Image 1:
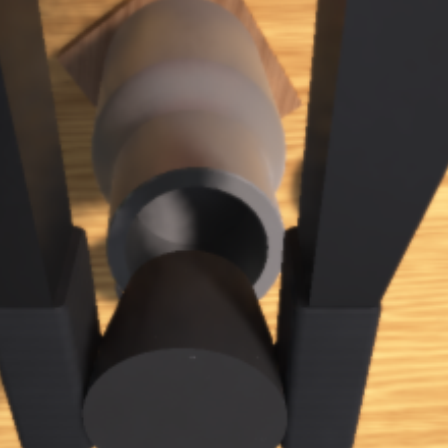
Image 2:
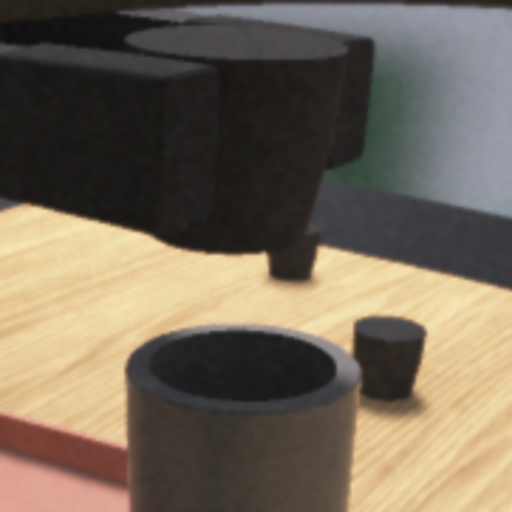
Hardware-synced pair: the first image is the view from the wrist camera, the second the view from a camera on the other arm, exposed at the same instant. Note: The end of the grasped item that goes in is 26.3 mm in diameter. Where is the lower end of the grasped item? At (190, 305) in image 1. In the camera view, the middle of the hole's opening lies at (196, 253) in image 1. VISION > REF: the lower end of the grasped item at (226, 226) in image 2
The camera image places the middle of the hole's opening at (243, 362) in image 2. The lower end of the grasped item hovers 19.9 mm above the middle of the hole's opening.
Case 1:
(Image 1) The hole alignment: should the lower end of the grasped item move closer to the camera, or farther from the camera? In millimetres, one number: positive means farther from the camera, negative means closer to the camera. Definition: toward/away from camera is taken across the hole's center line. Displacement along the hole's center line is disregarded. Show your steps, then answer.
Image 1: leading end at (190, 305), hole at (196, 253)
Image 2: leading end at (226, 226), hole at (243, 362)
Let g be the gap along the axis, d the offset away from image 1's camera, and s the offset to the right in image 1
s ≈ -1.8 mm
In image 1 it looks 8.3 mm out along the axis: 0.52 g + 0.85 d + 0.01 s = 8.3
In image 2 it looks 18.4 mm out along the axis: 0.93 g - 0.19 d + 0.33 s = 18.4
Solving: g = 19.9 mm, d = -2.4 mm
Final answer: +2.4
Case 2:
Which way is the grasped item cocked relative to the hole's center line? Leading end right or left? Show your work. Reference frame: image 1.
Leading end at (190, 305)
20 mm back along its center line: (186, 394)
If it were straight, that would be at (194, 388)
The difference has a component of 8.8 px left
At about 7.06 px/mm, that's 8.8 / 7.06 = 1.2 mm
Its tail end leans asin(1.2 / 20) = 3° that way, so its leading end points right
Final answer: right
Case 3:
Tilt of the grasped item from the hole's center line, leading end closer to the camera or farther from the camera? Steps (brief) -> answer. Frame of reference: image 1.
If it were straight, the grasped item would be seen about 36° from end-on
It's seen about 39° from end-on
Its tail end leans 39 - 36 = 3° farther from the camera, so its leading end points closer to the camera
Final answer: closer
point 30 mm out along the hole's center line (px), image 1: (204, 356)
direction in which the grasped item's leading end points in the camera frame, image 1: [0.00, -0.70, 0.72]
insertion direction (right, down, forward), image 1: [-0.06, -0.65, 0.75]
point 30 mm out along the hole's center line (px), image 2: (252, 154)
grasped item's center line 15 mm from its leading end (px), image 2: (232, 119)
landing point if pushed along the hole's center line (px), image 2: (221, 362)
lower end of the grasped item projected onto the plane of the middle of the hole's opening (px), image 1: (186, 242)
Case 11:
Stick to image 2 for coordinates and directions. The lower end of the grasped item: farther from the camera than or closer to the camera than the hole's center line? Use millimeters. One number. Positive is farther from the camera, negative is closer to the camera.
-0.2
